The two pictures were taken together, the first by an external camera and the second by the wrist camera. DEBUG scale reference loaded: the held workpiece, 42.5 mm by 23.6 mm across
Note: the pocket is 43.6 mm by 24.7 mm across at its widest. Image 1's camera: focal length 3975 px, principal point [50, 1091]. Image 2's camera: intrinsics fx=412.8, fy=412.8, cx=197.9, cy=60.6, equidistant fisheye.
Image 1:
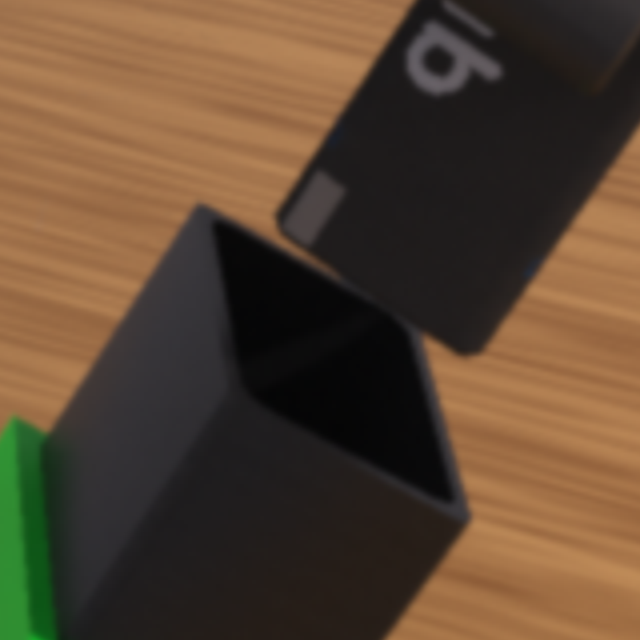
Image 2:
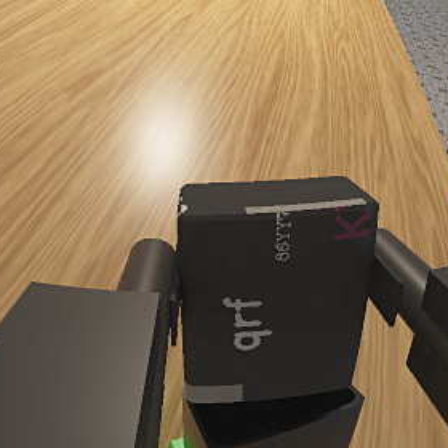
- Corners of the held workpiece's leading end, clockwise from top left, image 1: [334, 140], [508, 258], [465, 362], [274, 232]
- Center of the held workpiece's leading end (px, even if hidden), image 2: [265, 372]
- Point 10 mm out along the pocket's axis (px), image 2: [276, 375]

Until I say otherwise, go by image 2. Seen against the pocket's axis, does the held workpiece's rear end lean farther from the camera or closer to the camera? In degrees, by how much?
0°
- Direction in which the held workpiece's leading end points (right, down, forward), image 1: [-0.51, 0.72, 0.46]
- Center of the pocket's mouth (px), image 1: [329, 356]

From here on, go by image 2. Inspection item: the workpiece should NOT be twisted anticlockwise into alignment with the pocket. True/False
False
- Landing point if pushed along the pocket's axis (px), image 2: [262, 400]

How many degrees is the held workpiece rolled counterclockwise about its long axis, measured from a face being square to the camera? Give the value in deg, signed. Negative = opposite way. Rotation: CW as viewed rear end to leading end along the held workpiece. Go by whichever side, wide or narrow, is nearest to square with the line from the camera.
11
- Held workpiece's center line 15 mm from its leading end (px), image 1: [482, 118]
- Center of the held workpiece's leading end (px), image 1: [396, 246]
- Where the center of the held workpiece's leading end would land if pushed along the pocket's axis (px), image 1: [329, 345]
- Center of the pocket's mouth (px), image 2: [273, 398]
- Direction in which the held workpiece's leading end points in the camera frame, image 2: [0.02, 1.00, 0.00]
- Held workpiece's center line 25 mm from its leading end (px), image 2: [270, 300]
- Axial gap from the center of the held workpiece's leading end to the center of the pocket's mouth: 12.1 mm
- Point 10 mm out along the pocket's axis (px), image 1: [385, 275]

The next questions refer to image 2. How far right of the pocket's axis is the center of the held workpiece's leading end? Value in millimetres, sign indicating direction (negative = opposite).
-2.9

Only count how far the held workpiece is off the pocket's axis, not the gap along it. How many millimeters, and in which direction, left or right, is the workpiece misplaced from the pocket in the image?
2.9 mm, left

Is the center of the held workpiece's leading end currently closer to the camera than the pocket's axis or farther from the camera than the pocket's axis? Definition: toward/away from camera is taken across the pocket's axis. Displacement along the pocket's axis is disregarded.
Closer
